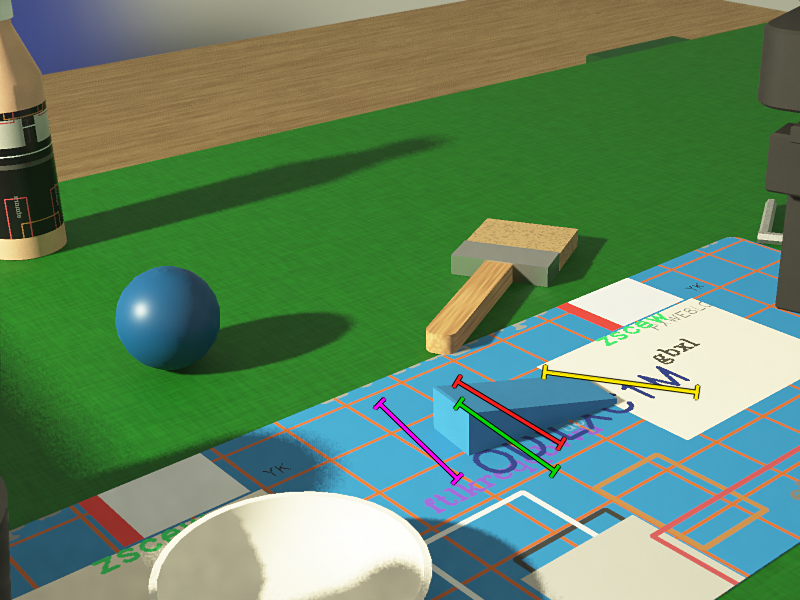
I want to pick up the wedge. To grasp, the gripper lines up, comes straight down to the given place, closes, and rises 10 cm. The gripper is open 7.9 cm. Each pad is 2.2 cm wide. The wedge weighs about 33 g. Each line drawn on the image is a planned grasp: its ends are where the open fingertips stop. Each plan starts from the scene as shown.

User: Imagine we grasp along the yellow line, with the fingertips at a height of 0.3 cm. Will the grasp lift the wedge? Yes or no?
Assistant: No

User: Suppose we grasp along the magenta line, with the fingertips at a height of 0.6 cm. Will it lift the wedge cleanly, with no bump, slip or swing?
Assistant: No
